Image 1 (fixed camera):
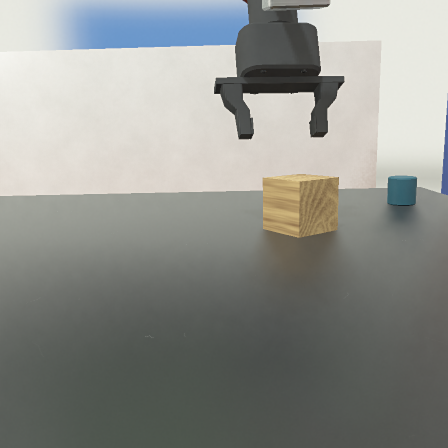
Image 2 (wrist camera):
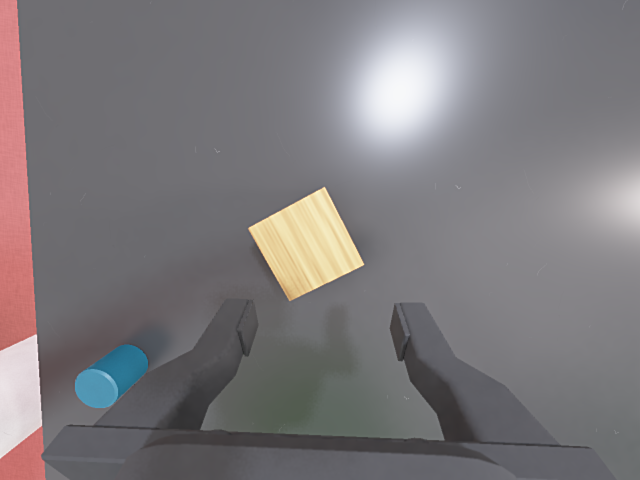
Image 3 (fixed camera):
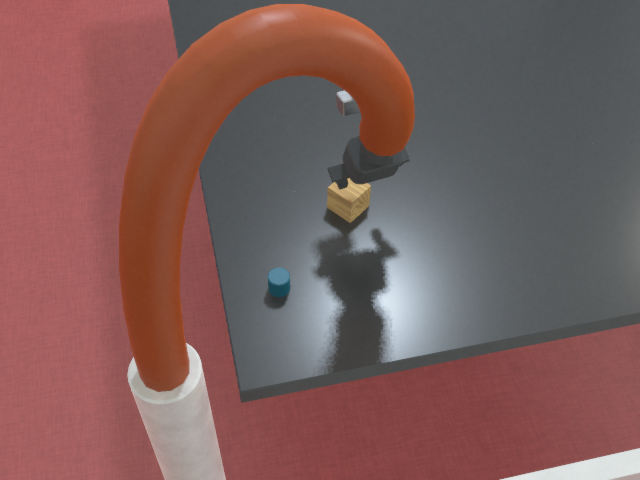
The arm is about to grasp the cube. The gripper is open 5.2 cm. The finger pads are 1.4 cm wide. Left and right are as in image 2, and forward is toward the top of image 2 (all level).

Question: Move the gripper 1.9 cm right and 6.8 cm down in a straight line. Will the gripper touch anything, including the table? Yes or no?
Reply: Yes
